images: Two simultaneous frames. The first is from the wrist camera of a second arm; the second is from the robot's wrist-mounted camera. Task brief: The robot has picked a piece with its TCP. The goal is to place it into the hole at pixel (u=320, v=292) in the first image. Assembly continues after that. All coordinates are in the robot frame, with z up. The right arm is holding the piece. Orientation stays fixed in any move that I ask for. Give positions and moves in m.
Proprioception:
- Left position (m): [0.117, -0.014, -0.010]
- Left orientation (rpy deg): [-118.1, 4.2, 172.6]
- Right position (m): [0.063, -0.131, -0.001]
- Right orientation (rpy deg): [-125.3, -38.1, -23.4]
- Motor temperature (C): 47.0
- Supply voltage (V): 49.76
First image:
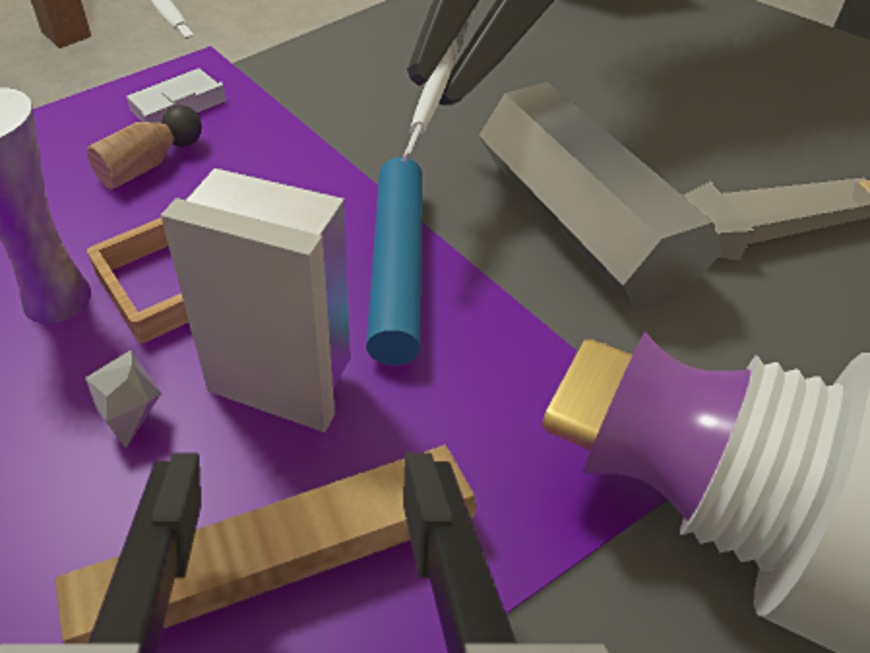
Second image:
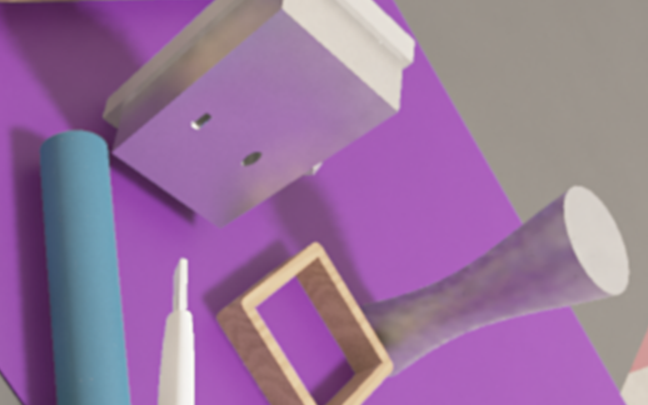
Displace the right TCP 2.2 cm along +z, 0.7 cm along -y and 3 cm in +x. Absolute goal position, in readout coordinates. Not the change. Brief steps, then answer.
Now at [0.063, -0.131, -0.001]
Move by [0.030, -0.007, 0.022]
x: 0.063 + 0.030 = 0.093
y: -0.131 - 0.007 = -0.138
z: -0.001 + 0.022 = 0.021
So: [0.093, -0.138, 0.021]
